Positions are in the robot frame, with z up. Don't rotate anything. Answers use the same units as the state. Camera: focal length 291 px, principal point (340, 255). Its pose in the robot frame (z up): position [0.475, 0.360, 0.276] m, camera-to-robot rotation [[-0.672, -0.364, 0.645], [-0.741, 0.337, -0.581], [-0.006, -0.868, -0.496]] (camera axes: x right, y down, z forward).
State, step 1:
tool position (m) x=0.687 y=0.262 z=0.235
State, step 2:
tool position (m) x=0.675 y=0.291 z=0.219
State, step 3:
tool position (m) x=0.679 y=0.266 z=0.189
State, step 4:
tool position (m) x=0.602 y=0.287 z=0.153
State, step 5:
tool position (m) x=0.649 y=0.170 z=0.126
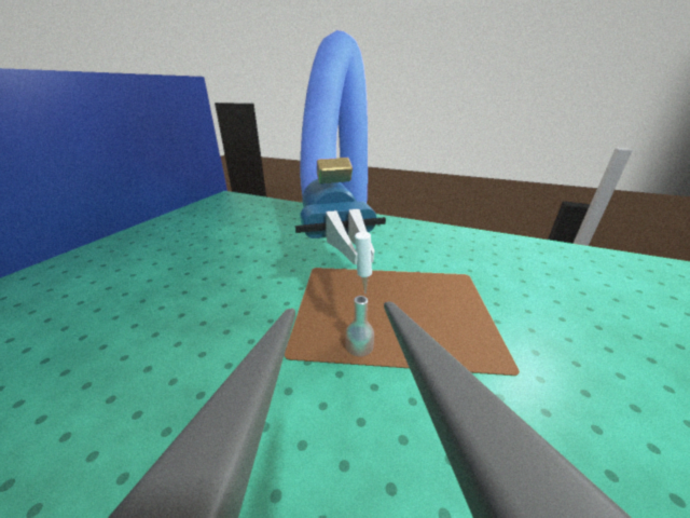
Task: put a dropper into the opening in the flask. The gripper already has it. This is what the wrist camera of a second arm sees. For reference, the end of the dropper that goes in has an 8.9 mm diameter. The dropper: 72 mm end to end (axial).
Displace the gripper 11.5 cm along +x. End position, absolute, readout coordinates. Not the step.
x=0.764 y=0.170 z=0.126
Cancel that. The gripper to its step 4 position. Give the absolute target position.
x=0.602 y=0.287 z=0.153
